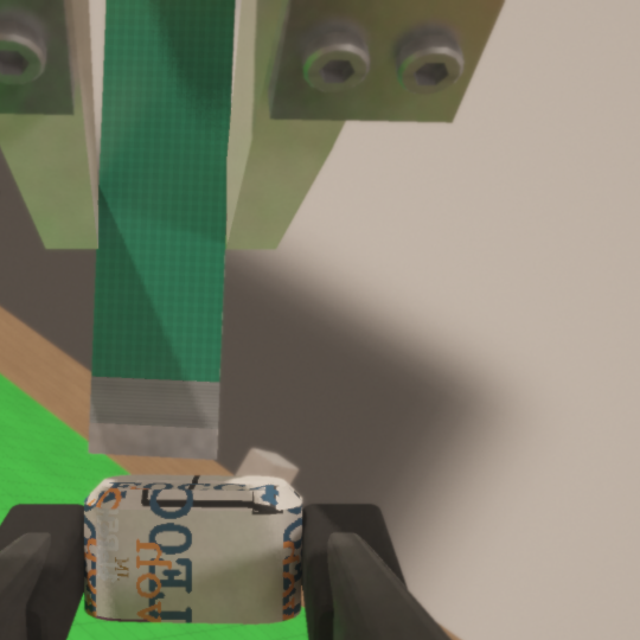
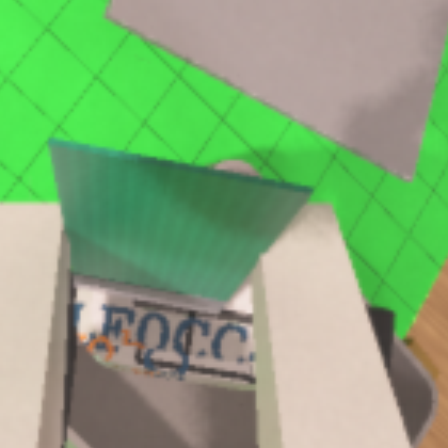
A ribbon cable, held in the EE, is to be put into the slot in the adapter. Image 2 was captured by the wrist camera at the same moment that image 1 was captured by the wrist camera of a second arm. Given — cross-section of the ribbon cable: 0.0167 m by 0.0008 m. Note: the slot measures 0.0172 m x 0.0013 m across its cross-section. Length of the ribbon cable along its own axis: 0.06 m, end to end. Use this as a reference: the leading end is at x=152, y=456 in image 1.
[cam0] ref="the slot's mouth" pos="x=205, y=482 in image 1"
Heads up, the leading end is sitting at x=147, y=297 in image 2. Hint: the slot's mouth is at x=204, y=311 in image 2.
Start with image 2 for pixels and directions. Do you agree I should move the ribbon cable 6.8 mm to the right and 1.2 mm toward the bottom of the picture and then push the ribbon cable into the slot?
No. Swing the ribbon cable's rear end 2.2° to the left, pivoting on its leading end. Then make that move, and push it straight in.

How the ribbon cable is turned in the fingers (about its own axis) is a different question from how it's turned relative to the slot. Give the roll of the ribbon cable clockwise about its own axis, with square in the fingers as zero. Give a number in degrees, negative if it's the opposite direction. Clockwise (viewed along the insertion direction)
+10.4
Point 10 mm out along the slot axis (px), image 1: x=205, y=404
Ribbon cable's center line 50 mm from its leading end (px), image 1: x=167, y=67
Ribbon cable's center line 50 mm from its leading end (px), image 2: x=171, y=201
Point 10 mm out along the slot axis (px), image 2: x=209, y=300
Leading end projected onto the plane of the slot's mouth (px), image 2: x=147, y=301
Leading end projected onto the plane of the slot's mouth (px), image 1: x=152, y=481

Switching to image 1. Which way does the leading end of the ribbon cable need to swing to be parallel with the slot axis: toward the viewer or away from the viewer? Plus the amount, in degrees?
Away, 0.5°

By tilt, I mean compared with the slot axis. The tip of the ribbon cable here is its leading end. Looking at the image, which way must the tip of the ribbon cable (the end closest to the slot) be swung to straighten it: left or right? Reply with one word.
right

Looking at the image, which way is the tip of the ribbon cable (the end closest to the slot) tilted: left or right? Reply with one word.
left
